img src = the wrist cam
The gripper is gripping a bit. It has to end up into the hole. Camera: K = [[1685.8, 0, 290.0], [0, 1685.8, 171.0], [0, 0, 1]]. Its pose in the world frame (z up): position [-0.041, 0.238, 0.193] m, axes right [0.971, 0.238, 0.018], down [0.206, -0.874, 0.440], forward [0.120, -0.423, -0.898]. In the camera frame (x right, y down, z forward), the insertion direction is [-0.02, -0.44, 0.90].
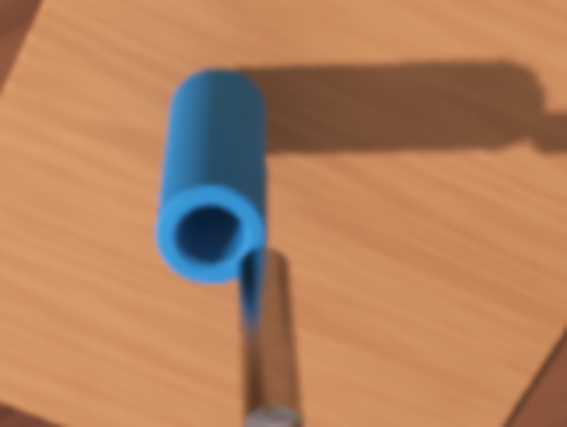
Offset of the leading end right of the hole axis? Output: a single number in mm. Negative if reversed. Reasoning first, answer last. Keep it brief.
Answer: Leading end at (263, 268), hole at (211, 236)
Gap along the axis ≈ 0.3 mm
Pushed straight in, it lands at (263, 267)
Its miss has a component of 52.9 px right
Scale that way ≈ 7.89 px/mm
Offset = 52.9 / 7.89 = 6.7 mm
Final answer: +6.7
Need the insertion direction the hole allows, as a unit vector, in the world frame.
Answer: [0.00, 0.00, -1.00]
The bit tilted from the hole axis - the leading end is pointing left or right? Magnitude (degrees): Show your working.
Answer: Leading end at (263, 268)
30 mm back along its center line: (271, 392)
If it were straight, that would be at (264, 400)
The difference has a component of 5.9 px right
At about 9.0 px/mm, that's 5.9 / 9.0 = 0.7 mm
Its back end leans asin(0.7 / 30) = 1° that way, so its leading end points left
Final answer: left, 1°
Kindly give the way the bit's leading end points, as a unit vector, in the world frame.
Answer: [-0.01, -0.04, -1.00]
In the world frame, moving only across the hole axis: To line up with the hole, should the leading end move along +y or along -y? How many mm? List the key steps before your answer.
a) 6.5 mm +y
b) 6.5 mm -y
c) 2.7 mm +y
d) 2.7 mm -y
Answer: Move right ≈ -6.7 mm, along [0.98, 0.21, 0.00]
Move farther from the camera ≈ -4.2 mm, along [0.21, -0.98, 0.00]
y: -6.7 × 0.21 + -4.2 × -0.98 = 2.7 mm
Final answer: c
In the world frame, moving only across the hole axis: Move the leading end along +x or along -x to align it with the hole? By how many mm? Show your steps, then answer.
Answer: Move right ≈ -6.7 mm, along [0.98, 0.21, 0.00]
Move farther from the camera ≈ -4.2 mm, along [0.21, -0.98, 0.00]
x: -6.7 × 0.98 + -4.2 × 0.21 = -7.4 mm
Final answer: -x, 7.4 mm
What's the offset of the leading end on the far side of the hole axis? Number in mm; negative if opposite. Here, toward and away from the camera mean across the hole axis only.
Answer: +4.2
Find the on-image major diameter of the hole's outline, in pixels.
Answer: 67 px
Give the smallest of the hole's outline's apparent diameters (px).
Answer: 59 px
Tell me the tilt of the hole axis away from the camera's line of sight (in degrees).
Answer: 28°
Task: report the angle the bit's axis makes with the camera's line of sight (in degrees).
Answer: 27°
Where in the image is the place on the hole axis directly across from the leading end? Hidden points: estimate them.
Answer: (211, 237)
